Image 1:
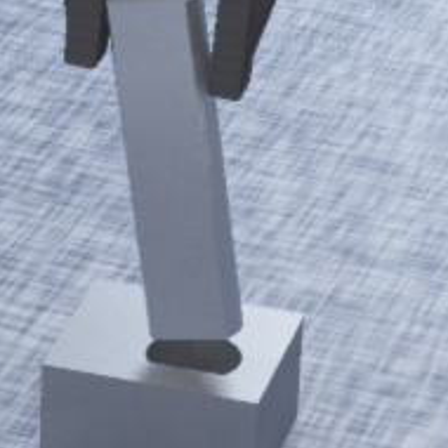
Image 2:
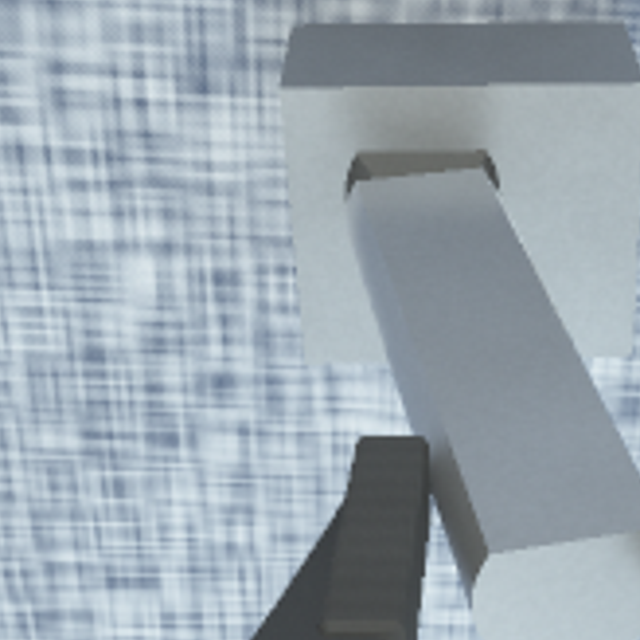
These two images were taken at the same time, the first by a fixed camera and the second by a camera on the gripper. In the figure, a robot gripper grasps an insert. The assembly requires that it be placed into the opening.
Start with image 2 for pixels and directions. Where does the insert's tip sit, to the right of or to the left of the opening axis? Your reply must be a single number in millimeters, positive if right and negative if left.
-0.2

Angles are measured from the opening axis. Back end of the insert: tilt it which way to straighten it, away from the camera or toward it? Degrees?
Toward the camera, 4°

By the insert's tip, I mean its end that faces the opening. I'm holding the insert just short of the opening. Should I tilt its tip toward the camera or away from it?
Away from the camera.

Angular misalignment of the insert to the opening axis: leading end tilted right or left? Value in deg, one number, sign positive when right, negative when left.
-11

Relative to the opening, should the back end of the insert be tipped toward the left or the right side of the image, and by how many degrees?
Toward the left side, 11 degrees

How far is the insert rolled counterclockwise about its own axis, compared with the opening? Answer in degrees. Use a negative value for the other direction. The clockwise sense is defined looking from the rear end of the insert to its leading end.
1
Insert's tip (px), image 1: (196, 328)
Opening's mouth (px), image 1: (193, 355)
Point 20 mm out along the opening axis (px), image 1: (199, 246)
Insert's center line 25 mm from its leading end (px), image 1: (177, 183)
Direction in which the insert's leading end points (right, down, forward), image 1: [0.14, 0.93, 0.34]
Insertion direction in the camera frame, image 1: [-0.01, 0.89, 0.46]
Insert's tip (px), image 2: (421, 215)
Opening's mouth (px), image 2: (423, 194)
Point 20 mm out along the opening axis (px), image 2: (425, 283)
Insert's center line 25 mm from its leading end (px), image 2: (477, 349)
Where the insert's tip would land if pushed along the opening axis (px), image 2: (421, 194)
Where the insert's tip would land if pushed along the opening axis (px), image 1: (194, 355)

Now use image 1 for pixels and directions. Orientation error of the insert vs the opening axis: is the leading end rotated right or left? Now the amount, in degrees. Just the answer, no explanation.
9° right

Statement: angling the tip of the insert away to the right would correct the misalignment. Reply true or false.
false
